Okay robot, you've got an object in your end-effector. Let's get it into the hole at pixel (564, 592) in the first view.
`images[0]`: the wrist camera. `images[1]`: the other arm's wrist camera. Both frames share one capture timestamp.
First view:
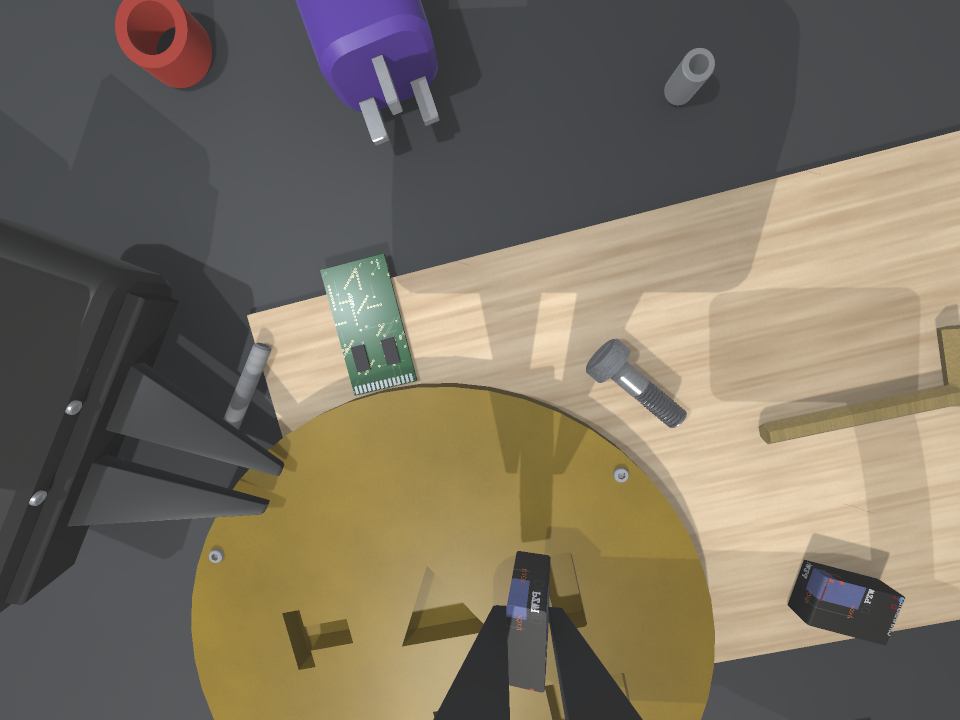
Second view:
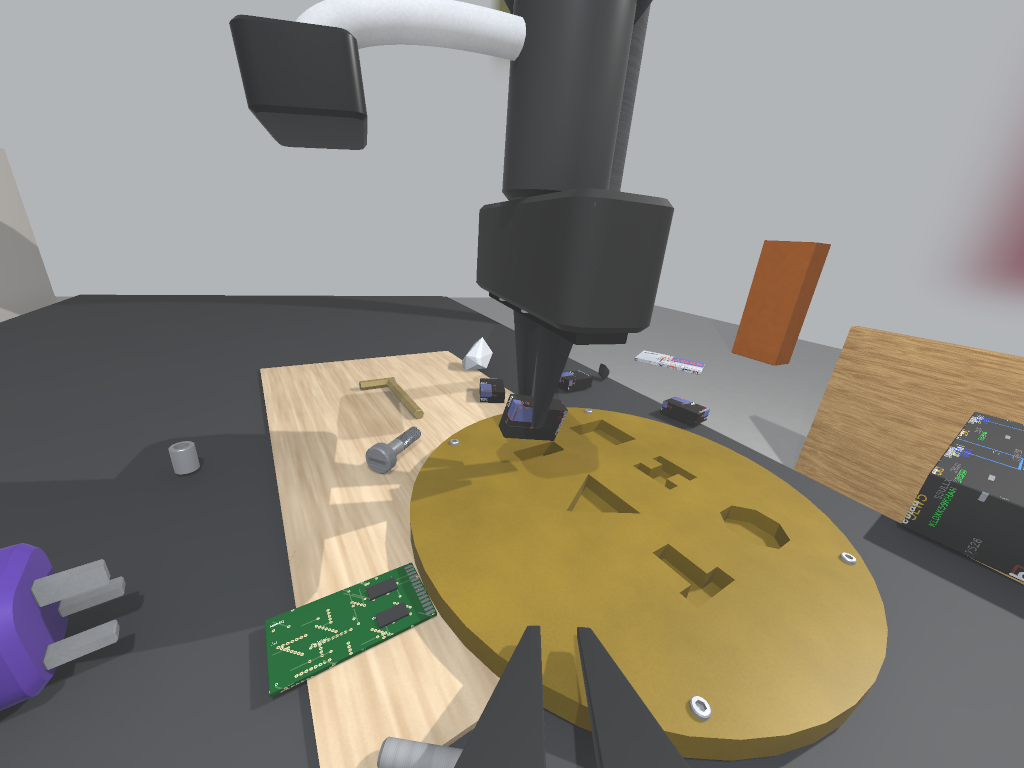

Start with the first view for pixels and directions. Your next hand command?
Tilt the object's rear end 12° right and 9° closer to the camera, pivoting on its leading end. Roll it 13° counterclockwise, as seen from its rear end. Move the object 12.6 mm right and 21.2 mm farther from the camera. Then slide it straight in.
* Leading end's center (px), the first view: (532, 590)
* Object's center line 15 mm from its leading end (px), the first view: (528, 627)
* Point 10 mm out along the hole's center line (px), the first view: (568, 608)
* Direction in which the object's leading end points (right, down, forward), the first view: [0.22, -0.28, 0.93]
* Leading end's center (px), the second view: (526, 433)
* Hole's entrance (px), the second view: (539, 450)
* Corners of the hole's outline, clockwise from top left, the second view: (512, 452), (553, 441), (565, 449), (523, 462)
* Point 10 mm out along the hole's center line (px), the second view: (540, 438)
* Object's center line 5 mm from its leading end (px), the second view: (529, 426)
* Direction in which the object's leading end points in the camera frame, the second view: [-0.31, 0.85, 0.43]
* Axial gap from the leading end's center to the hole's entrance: 24.8 mm
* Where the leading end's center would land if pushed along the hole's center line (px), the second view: (523, 467)
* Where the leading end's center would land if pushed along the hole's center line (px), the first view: (527, 551)
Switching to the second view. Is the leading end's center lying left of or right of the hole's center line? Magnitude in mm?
9.3 mm left
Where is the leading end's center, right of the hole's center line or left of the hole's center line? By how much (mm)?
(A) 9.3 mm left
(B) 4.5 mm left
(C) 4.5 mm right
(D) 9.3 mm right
A
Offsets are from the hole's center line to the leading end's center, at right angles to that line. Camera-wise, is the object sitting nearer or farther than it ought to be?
nearer
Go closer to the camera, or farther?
Farther.
